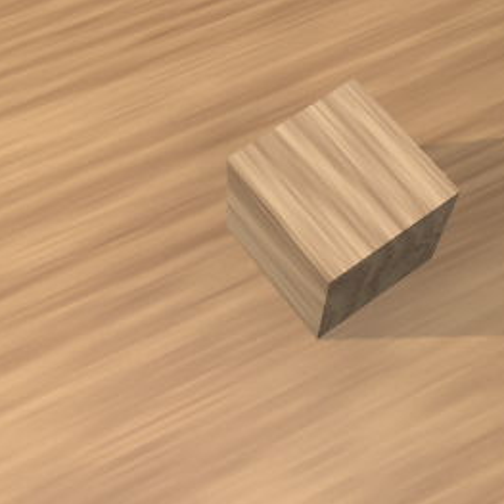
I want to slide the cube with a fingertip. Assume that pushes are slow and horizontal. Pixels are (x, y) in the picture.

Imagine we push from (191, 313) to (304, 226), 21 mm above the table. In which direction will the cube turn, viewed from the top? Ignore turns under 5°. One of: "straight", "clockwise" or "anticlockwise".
straight

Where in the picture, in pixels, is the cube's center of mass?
(335, 211)

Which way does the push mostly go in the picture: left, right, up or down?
right
